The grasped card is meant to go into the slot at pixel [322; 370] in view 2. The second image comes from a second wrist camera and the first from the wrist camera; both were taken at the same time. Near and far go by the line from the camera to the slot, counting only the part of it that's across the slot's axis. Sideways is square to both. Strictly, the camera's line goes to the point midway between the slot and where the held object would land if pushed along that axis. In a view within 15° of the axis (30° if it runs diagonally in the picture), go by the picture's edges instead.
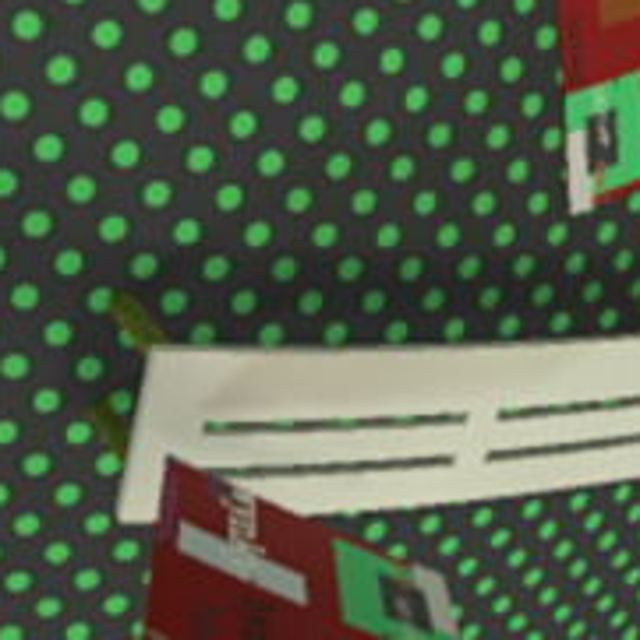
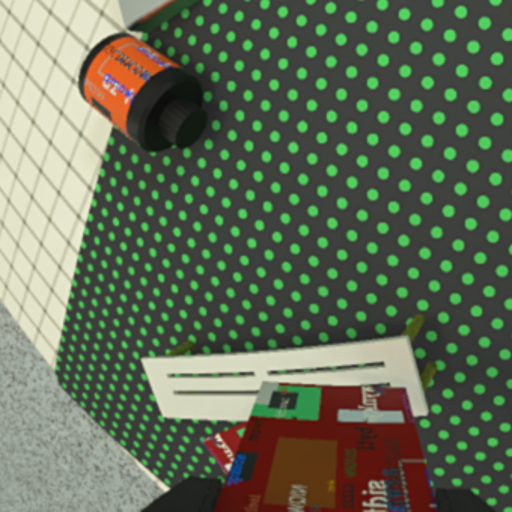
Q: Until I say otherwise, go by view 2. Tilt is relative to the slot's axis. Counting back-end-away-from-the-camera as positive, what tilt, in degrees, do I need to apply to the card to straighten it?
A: 19 degrees
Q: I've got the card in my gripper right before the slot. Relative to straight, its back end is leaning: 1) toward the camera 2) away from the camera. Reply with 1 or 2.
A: 1
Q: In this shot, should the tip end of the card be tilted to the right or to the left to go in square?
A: It should be tilted to the right.
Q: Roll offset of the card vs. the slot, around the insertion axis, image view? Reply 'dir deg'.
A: cw 18
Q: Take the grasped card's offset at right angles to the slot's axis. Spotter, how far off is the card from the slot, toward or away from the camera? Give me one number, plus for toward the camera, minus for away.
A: +11 mm
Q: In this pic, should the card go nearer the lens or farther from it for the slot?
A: Farther
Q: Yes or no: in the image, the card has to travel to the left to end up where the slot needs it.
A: Yes
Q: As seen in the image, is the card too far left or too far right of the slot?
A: Too far right
